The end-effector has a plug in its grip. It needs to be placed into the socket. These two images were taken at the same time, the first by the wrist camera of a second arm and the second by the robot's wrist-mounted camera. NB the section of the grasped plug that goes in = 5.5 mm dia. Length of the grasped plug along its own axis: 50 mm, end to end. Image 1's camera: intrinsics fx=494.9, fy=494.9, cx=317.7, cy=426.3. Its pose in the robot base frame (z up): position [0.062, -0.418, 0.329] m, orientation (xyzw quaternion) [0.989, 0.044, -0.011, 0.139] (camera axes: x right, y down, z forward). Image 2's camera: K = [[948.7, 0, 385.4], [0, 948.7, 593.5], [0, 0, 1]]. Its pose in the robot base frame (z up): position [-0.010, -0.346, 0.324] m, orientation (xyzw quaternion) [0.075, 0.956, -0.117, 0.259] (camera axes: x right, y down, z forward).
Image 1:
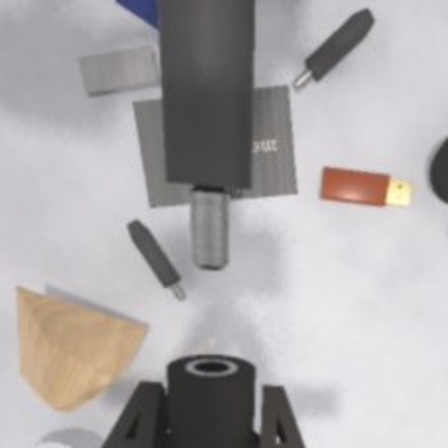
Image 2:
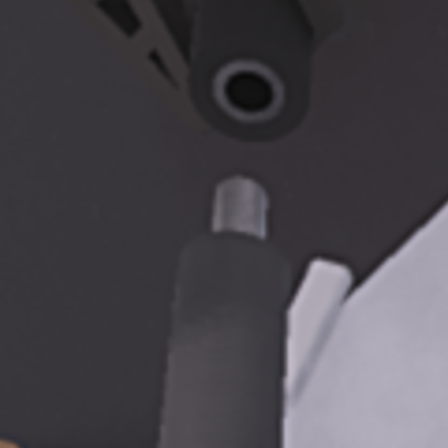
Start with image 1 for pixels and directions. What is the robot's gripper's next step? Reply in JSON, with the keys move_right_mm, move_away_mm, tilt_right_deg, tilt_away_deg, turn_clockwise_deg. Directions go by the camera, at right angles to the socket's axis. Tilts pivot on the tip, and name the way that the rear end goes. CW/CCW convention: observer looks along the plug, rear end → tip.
{"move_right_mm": 0.0, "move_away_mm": 0.0, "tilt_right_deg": 0, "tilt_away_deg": 0, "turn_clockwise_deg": 0}
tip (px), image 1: [210, 268]
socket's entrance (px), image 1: [211, 367]
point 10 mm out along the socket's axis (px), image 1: [211, 304]
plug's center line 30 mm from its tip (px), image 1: [207, 13]
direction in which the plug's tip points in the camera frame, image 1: [-0.08, 0.90, 0.42]
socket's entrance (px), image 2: [249, 92]
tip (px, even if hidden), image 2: [241, 192]
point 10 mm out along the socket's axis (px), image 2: [244, 156]
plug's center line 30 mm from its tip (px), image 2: [223, 425]
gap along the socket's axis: 15.3 mm
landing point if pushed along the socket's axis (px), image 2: [249, 92]
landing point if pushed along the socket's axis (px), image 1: [211, 367]
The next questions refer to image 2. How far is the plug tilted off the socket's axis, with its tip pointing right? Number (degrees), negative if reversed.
0.0
